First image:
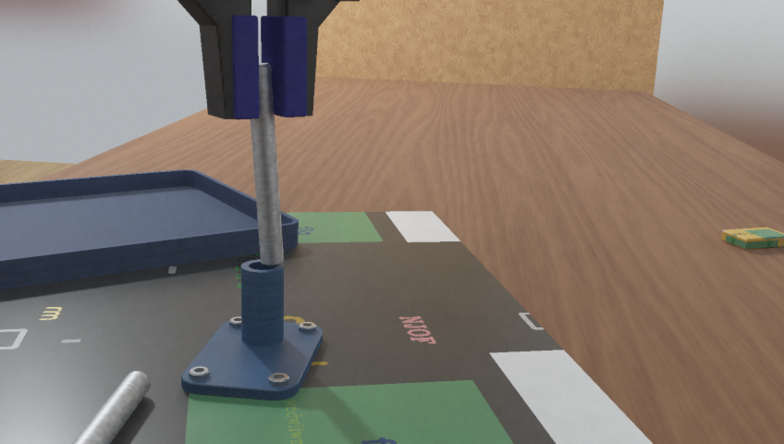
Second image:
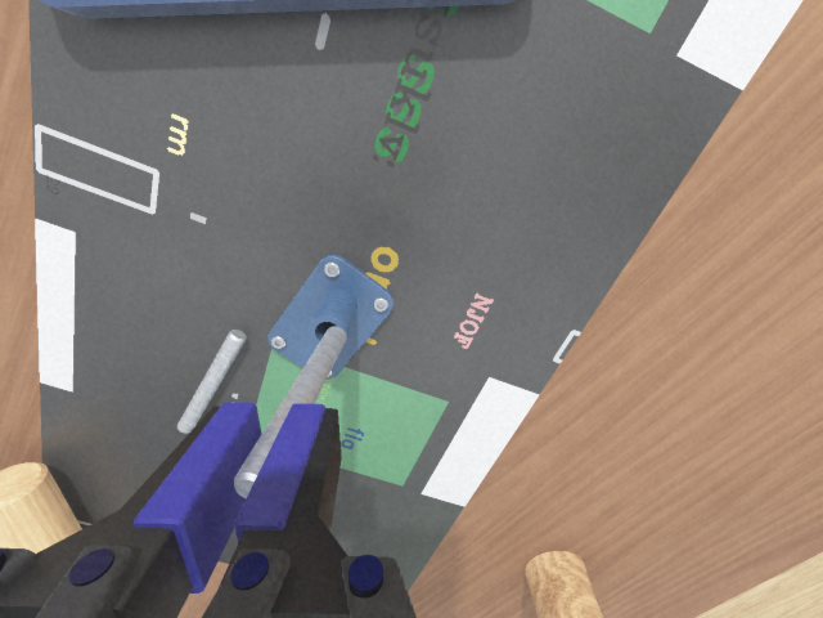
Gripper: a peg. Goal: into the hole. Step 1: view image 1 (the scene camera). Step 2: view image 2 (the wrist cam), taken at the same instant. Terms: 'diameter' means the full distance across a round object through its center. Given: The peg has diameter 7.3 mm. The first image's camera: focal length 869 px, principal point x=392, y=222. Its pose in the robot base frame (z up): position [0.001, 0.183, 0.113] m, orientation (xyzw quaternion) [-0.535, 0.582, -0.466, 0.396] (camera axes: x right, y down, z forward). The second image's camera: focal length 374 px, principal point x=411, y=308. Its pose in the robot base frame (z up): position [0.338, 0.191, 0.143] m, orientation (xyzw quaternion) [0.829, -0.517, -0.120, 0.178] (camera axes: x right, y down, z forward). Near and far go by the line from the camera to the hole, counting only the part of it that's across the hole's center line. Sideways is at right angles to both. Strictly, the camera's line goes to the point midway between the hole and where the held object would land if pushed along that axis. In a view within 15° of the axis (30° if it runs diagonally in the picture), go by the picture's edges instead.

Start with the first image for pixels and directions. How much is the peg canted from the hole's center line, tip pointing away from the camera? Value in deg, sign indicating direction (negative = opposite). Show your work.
If it were straight, the peg would be seen about 73° from end-on
It's seen about 71° from end-on
Its rear end leans 73 - 71 = 2° towards the camera, so its tip points away from the camera
Final answer: +2
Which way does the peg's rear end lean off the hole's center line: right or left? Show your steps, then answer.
Tip at x=272, y=263
50 mm back along its center line: x=261, y=108
If it were straight, that would be at x=273, y=107
The difference has a component of 11.4 px left
At about 3.32 px/mm, that's 11.4 / 3.32 = 3.4 mm
Its rear end leans asin(3.4 / 50) = 4° that way, so its tip points right
Final answer: Left
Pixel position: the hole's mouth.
x=262, y=265
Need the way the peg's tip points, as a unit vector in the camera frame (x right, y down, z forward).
[0.03, 0.96, 0.29]
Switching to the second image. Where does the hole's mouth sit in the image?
x=327, y=332
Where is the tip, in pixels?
x=337, y=334
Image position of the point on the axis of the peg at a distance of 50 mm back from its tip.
x=277, y=439
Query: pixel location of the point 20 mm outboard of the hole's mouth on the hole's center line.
x=313, y=364
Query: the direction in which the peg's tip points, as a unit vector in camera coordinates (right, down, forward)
[0.09, -0.42, 0.90]
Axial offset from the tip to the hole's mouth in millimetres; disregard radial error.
0.4 mm
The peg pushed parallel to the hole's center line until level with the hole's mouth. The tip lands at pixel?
x=337, y=334
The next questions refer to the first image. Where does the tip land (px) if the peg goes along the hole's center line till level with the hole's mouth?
x=272, y=264
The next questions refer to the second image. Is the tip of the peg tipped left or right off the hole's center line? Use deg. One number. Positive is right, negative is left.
+4
